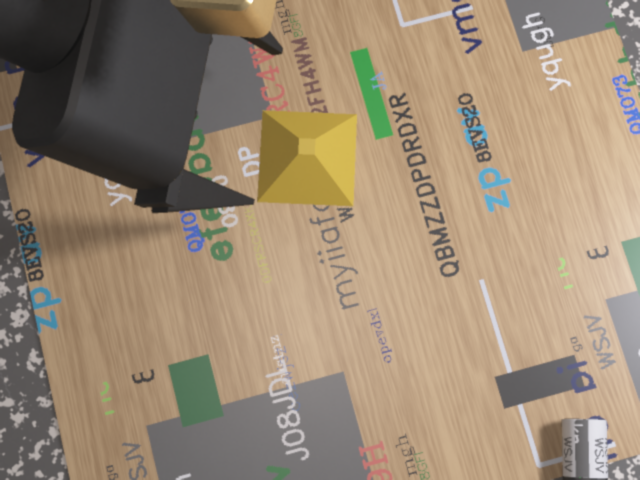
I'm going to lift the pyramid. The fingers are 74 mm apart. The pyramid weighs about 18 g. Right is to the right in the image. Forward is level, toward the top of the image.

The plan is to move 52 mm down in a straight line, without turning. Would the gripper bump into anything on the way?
Yes
